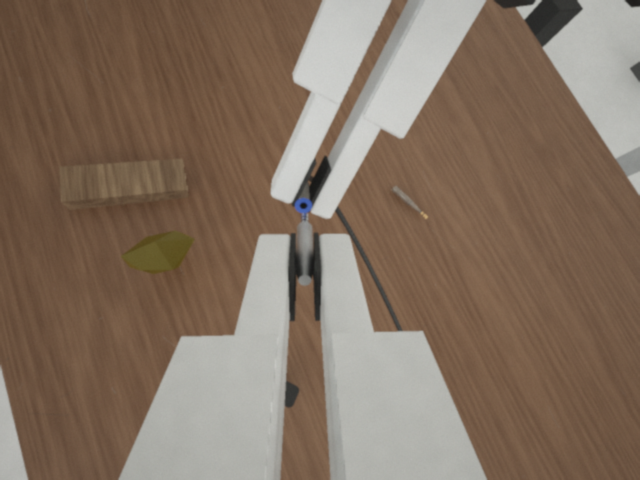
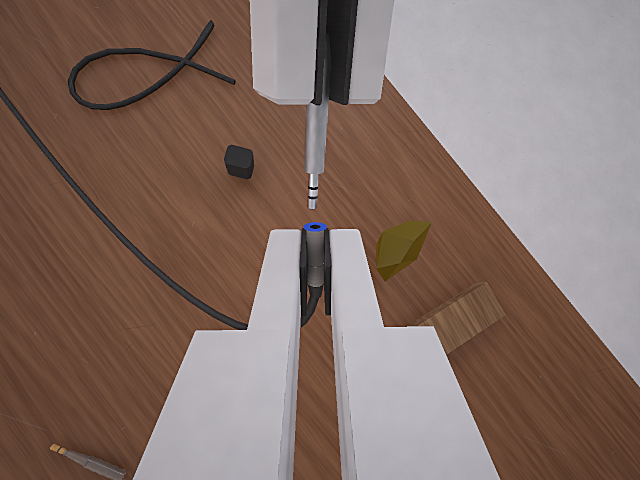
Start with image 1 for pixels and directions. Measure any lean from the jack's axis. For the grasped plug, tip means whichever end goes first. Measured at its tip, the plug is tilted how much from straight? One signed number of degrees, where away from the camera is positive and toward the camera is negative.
+6°
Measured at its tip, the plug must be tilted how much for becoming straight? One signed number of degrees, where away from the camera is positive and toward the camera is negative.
-6°
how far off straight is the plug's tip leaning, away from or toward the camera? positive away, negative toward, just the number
+6°
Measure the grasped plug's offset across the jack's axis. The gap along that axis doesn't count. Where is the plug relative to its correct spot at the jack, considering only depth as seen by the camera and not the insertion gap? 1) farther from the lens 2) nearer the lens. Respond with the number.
1
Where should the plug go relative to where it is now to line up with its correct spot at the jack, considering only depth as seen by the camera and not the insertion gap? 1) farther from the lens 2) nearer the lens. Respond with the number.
2
